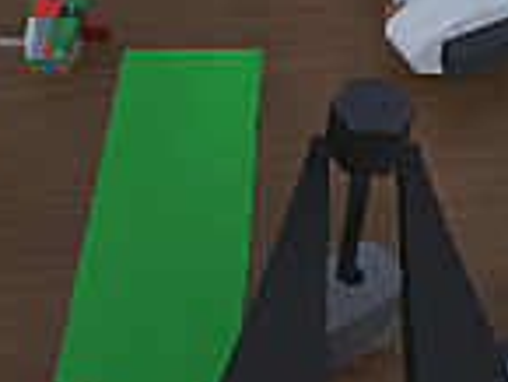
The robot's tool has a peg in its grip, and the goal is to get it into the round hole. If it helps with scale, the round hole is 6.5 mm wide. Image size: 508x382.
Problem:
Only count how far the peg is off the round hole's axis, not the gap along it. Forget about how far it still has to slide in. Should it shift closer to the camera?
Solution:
No
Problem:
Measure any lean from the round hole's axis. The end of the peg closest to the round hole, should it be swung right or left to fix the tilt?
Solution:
It should be swung right.
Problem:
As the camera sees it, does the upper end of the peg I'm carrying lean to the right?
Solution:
Yes
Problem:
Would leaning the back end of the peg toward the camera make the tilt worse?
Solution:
No
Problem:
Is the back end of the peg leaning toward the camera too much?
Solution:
No
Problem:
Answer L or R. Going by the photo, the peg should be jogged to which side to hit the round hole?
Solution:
R
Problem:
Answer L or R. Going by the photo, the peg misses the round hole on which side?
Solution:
L
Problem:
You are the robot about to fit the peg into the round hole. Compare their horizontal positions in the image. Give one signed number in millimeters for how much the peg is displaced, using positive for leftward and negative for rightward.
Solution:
+2.4 mm
